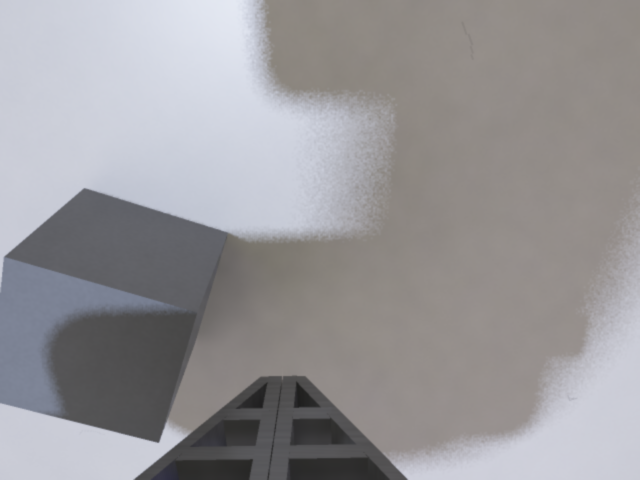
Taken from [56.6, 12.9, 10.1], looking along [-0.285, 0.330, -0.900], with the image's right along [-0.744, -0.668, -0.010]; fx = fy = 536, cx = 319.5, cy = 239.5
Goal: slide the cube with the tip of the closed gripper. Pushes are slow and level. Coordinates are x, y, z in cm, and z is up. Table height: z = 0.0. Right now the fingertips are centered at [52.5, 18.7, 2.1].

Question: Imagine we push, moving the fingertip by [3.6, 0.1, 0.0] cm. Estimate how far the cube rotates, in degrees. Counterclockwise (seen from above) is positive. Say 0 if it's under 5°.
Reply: 33

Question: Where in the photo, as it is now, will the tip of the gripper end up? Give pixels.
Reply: [122, 282]

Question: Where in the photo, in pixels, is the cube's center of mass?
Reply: [119, 308]
